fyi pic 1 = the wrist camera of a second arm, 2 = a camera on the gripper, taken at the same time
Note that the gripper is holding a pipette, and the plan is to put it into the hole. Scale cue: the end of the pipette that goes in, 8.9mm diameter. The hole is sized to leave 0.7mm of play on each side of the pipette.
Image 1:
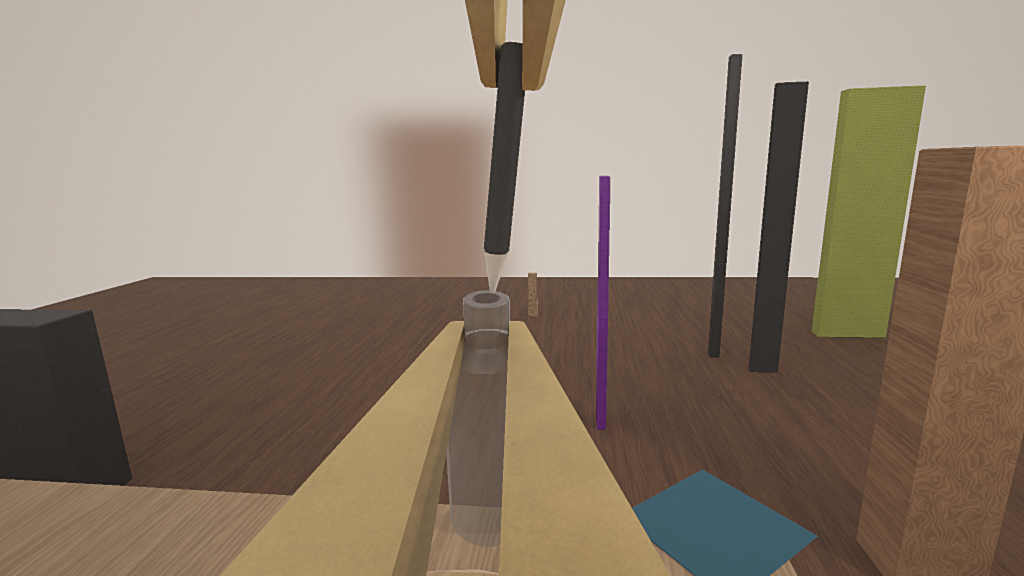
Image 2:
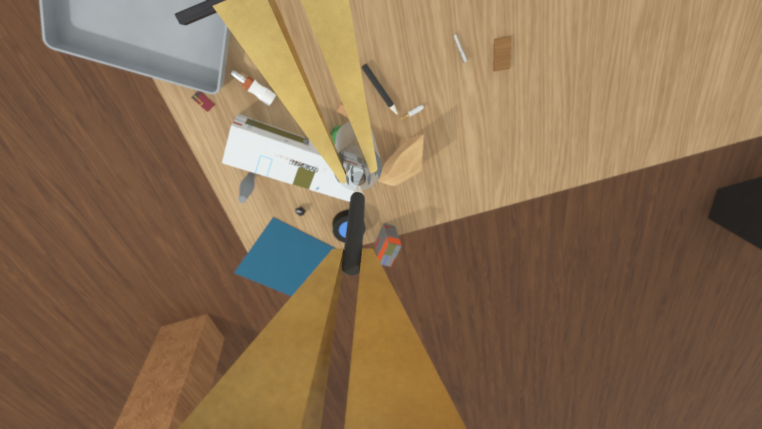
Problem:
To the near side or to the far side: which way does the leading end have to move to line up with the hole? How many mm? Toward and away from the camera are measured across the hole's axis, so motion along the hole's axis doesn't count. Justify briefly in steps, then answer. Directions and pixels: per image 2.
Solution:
Image 2: leading end at [358, 186], hole at [358, 178]
Image 1: leading end at [492, 292], hole at [486, 298]
Let g be the gap along the axis, d the offset away from image 2's camera, and s the offset to the right in image 2
s ≈ -0.4 mm
In image 2 it looks 5.6 mm out along the axis: 0.35 g + 0.94 d = 5.6
In image 1 it looks 2.2 mm out along the axis: 0.93 g + 0.35 d + 0.13 s = 2.2
Solving: g = 0.2 mm, d = 5.9 mm
Final answer: near side, 5.9 mm
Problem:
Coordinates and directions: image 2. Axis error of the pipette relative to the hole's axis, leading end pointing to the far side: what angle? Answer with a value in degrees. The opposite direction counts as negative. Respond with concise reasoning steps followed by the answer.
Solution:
If it were straight, the pipette would be seen about 22° from end-on
It's seen about 28° from end-on
Its rear end leans 28 - 22 = 6° to the far side, so its leading end points to the near side
Final answer: -6
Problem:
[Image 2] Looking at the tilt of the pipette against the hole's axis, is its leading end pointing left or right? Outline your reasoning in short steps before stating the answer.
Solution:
Leading end at [358, 186]
50 mm back along its center line: [355, 228]
If it were straight, that would be at [361, 220]
The difference has a component of 7.0 px left
At about 1.8 px/mm, that's 7.0 / 1.8 = 3.9 mm
Its rear end leans asin(3.9 / 50) = 4° that way, so its leading end points right
Final answer: right
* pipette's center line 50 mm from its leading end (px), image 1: [505, 155]
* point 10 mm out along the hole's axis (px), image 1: [485, 272]
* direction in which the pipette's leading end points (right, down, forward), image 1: [-0.10, 0.96, 0.28]
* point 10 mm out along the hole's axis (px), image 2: [359, 183]
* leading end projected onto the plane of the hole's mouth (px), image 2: [358, 186]
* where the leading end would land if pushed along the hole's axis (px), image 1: [492, 292]
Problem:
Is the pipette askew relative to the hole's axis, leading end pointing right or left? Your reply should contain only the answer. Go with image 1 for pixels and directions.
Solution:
left
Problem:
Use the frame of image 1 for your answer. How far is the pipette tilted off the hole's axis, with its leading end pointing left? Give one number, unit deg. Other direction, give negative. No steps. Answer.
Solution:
+6
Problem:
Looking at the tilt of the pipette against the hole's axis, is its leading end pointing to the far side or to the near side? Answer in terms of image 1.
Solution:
near side
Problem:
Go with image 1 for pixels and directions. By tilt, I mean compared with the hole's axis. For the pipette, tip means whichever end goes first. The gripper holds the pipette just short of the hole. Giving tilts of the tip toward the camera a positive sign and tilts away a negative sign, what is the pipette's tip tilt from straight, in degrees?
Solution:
+4°
